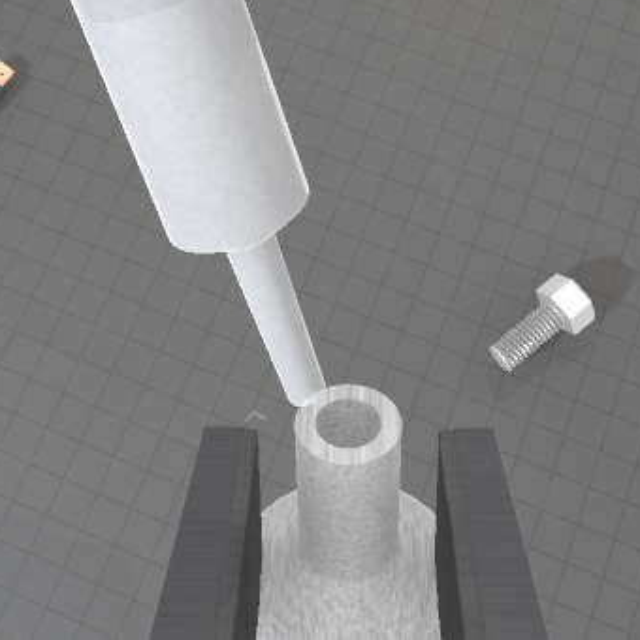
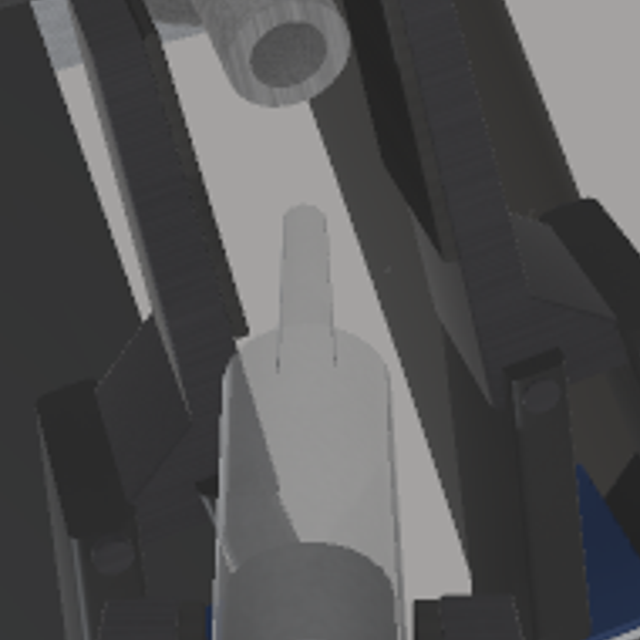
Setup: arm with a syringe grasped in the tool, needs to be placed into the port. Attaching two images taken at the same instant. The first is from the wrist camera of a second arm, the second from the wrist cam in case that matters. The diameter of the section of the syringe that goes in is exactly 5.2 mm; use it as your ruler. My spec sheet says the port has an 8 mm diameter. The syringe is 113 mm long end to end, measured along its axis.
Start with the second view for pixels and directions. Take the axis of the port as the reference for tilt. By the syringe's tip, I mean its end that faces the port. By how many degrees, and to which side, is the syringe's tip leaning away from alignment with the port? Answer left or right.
15 degrees, right

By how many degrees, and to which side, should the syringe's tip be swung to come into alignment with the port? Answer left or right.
15 degrees, left

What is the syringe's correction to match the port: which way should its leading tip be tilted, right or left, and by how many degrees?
Left, 15 degrees

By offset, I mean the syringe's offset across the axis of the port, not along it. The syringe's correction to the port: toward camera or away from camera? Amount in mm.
Toward camera, 8.1 mm.

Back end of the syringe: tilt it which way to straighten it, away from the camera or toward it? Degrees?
Away from the camera, 9°

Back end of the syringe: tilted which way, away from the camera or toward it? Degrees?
Toward the camera, 9°

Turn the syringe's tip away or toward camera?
toward

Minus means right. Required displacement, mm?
-5.7 mm
